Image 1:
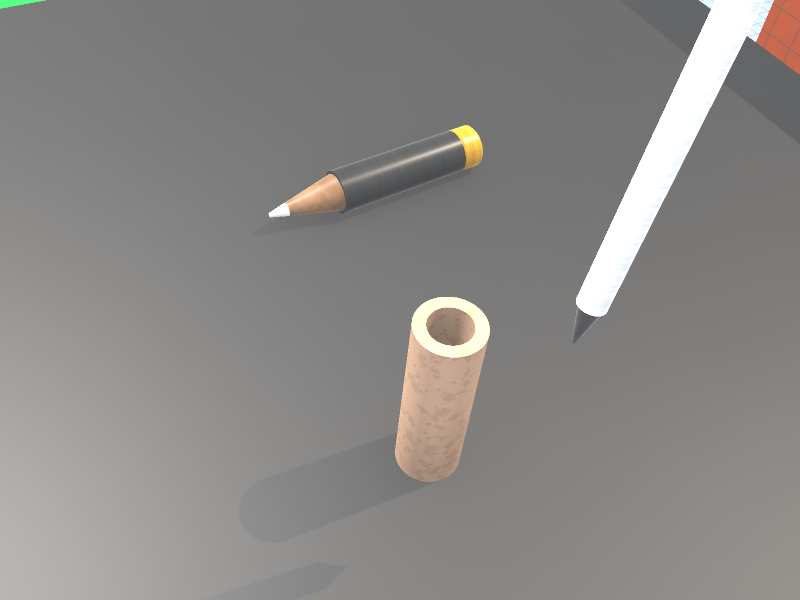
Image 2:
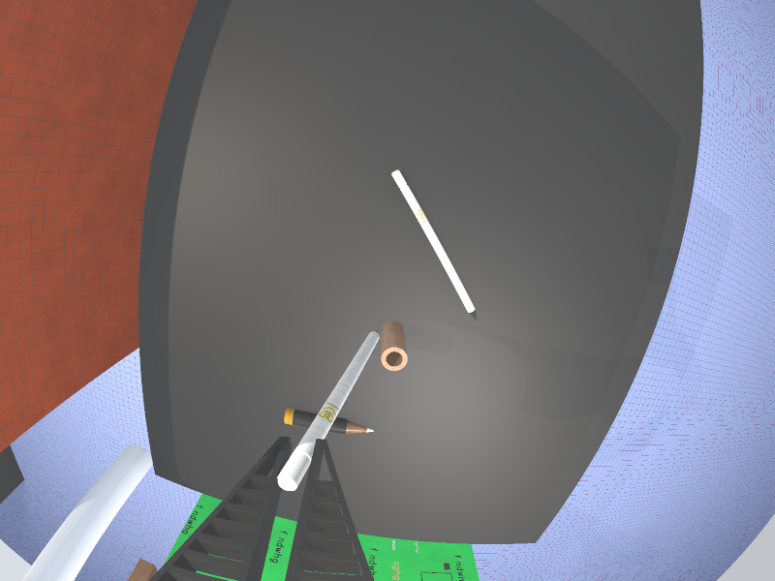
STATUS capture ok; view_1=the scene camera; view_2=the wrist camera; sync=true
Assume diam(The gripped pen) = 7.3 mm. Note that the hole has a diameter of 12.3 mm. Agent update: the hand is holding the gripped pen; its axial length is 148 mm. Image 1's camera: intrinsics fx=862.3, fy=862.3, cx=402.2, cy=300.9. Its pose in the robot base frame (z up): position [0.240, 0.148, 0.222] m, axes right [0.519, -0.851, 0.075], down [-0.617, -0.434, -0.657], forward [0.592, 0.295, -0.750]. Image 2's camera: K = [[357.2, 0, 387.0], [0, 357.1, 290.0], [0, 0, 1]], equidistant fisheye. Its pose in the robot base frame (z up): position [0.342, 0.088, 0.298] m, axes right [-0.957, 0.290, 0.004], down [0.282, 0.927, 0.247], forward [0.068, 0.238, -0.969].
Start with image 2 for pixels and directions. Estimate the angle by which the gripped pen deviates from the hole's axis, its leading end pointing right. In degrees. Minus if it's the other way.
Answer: 10.4
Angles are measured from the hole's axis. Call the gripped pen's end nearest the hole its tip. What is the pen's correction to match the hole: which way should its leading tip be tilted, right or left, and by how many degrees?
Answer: Left, 10.4 degrees
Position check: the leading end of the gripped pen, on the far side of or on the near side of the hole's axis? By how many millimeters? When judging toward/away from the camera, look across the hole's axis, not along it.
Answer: 26.7 mm to the near side
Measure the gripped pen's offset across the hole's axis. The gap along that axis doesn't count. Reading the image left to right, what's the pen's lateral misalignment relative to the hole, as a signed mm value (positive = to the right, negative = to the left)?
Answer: -11.8 mm
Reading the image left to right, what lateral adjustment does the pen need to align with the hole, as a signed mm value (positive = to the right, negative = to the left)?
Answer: +11.8 mm
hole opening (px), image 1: (450, 326)
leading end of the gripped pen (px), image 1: (573, 342)
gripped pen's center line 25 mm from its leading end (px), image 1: (613, 259)
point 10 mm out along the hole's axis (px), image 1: (455, 299)
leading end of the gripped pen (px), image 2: (377, 330)
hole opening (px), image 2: (394, 359)
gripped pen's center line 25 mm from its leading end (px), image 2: (369, 344)
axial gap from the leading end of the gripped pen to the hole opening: 10.7 mm
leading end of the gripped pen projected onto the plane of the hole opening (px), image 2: (377, 325)
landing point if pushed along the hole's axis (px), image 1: (563, 370)
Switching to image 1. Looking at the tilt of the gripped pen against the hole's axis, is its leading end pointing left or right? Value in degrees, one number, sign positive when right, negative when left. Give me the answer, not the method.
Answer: -5.6
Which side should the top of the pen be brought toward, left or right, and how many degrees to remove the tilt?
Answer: Left, 5.6°
